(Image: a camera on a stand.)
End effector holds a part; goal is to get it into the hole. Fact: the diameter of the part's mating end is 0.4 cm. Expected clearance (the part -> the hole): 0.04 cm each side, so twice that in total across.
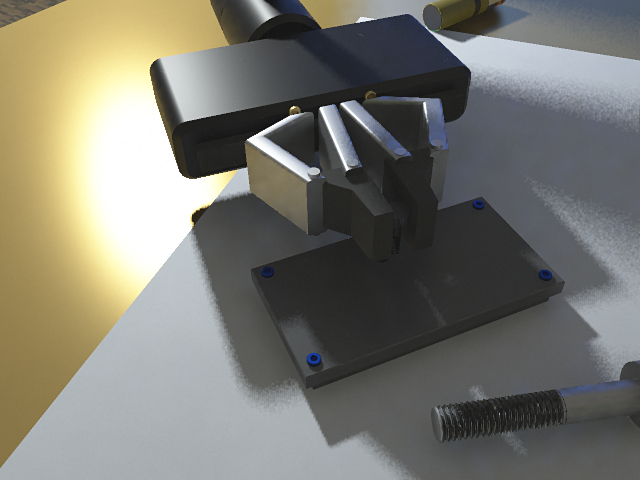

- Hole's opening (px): (382, 257)
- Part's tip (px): (394, 252)
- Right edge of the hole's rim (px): (387, 257)
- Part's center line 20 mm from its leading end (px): (397, 212)
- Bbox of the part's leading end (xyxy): [388, 248, 399, 255]
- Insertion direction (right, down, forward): [0.02, 0.73, 0.68]
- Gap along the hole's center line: 14.5 mm
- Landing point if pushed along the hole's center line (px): (391, 278)
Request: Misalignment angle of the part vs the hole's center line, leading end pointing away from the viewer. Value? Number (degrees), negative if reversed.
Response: 0
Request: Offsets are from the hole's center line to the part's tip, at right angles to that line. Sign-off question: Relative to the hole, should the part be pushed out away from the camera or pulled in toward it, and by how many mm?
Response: Out away from the camera, 11.3 mm
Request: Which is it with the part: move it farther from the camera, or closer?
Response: Move it farther from the camera, 11.3 mm.
